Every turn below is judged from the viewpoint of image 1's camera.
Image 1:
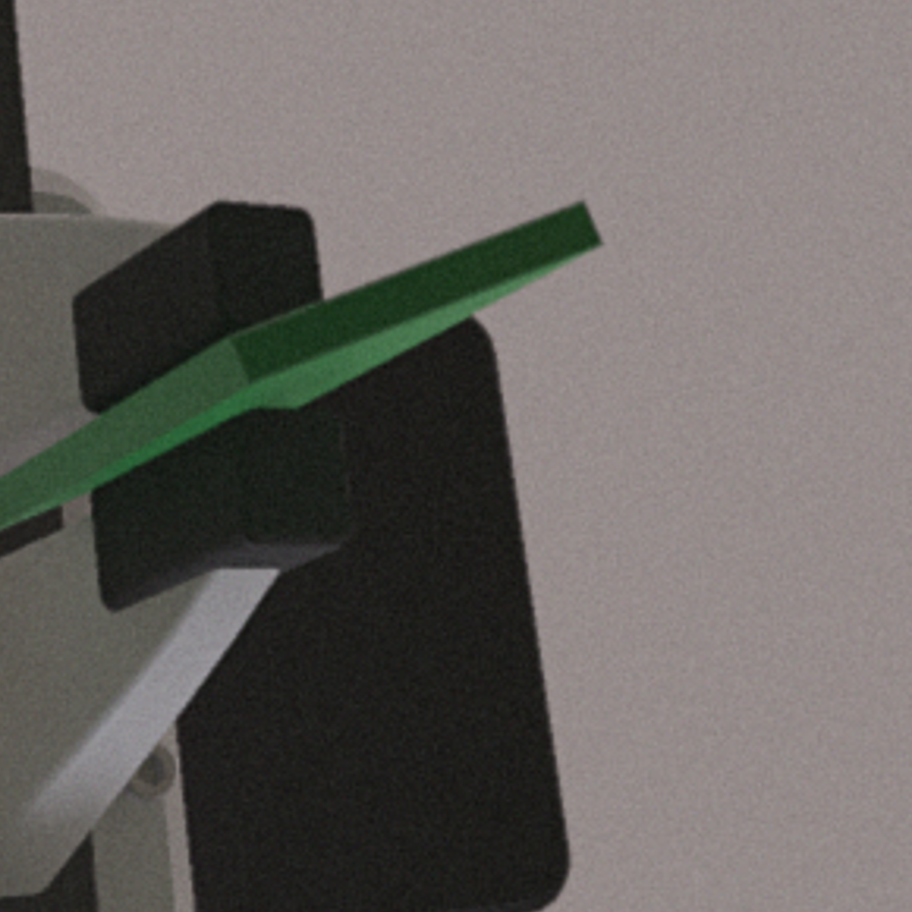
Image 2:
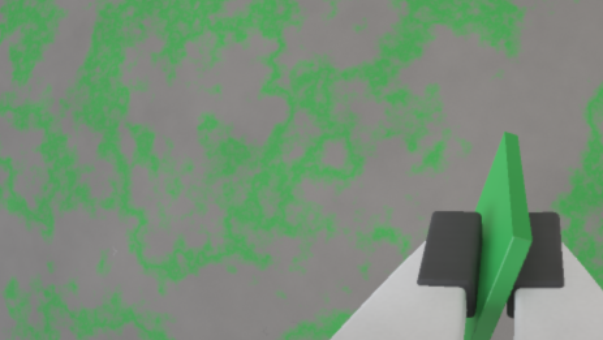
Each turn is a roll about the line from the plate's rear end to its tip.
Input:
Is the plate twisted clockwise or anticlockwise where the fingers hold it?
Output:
anticlockwise
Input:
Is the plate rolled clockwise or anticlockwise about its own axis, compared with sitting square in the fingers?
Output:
anticlockwise
